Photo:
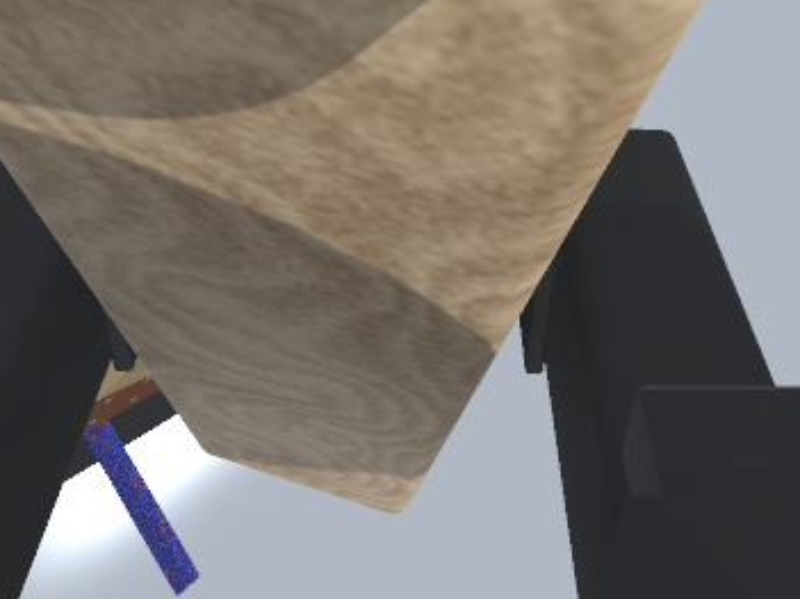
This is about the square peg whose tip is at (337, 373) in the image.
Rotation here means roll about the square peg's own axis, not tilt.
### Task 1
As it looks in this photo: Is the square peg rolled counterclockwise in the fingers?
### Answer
No

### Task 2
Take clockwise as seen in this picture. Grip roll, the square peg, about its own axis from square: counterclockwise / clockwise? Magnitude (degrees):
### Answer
16 degrees clockwise

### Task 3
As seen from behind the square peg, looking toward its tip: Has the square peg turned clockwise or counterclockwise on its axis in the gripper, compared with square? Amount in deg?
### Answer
16 degrees clockwise

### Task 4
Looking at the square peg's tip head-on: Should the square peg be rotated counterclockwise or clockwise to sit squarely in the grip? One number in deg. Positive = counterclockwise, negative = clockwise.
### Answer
-16
